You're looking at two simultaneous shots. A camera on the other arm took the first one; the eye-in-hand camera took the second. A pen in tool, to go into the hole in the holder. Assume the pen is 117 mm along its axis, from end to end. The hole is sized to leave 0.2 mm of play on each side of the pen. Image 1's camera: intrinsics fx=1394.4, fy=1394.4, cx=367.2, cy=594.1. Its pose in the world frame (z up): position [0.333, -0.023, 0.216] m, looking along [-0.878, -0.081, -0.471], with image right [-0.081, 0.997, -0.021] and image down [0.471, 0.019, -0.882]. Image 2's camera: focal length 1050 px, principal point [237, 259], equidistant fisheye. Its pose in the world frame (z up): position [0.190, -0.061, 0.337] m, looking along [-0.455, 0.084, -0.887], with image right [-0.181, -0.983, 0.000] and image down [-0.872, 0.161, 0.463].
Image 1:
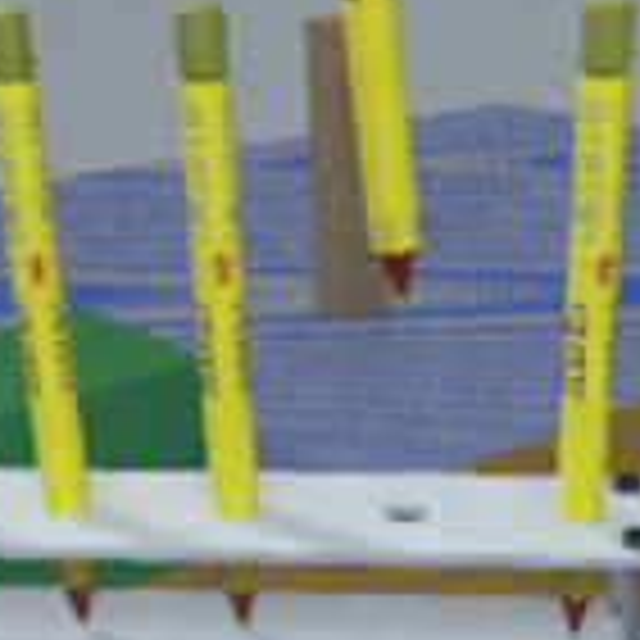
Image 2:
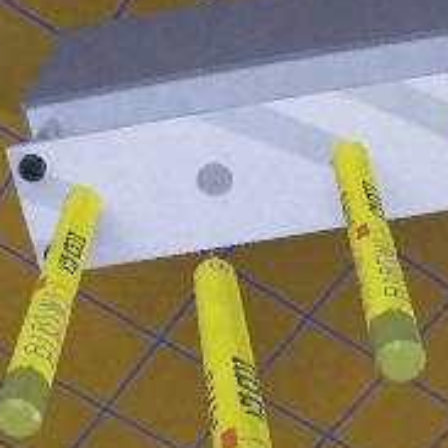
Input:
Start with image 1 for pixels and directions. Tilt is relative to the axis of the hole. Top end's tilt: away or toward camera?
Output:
toward

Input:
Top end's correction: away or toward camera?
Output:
away

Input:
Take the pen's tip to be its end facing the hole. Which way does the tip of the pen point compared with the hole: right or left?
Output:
Right

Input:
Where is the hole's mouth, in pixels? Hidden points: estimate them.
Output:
[406, 512]

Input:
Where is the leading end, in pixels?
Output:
[404, 310]

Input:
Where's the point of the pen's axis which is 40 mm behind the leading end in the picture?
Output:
[377, 74]

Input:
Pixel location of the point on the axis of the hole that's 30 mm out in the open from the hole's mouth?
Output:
[404, 360]

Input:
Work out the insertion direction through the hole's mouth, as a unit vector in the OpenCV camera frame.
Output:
[0.02, 0.88, 0.47]

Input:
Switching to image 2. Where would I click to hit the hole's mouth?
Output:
[214, 180]

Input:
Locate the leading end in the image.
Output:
[211, 254]

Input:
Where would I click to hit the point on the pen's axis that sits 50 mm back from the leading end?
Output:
[230, 374]

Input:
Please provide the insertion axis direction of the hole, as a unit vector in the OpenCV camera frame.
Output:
[0.00, -0.46, 0.89]

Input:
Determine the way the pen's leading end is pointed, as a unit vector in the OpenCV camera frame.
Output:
[-0.09, -0.40, 0.91]

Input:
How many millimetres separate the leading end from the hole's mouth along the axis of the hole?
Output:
39.1 mm

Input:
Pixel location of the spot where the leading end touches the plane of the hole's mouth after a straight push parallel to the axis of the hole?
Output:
[214, 179]

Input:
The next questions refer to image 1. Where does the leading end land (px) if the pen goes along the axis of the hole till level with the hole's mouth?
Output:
[406, 512]
